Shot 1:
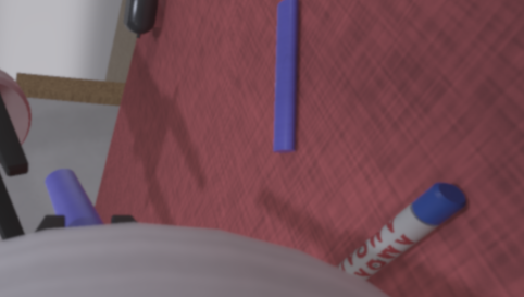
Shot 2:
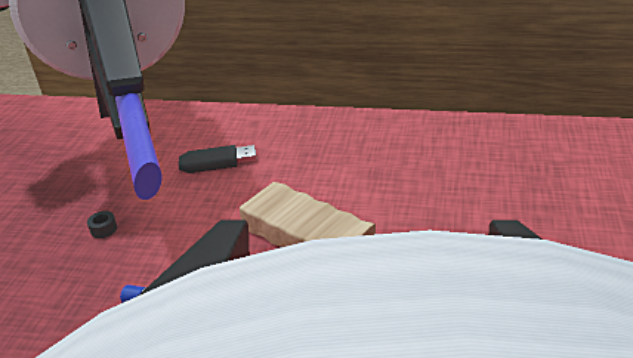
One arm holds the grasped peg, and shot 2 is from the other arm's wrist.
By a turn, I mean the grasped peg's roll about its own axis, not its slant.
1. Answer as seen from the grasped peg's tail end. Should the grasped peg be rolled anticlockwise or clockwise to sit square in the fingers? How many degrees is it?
17 degrees clockwise
